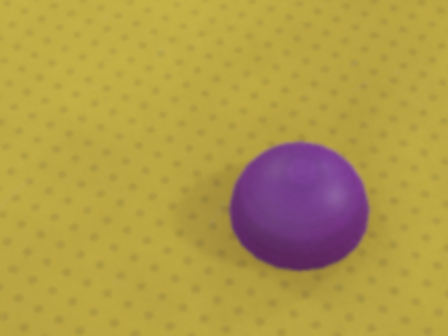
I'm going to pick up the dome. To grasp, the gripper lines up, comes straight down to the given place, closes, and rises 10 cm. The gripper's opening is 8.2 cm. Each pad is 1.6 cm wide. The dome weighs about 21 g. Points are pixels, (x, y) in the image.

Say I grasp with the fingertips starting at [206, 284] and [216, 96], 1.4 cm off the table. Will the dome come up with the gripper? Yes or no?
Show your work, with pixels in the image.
Way in: clear.
Between the pads: nothing. They close 0.3 cm to the side of it.
Answer: No
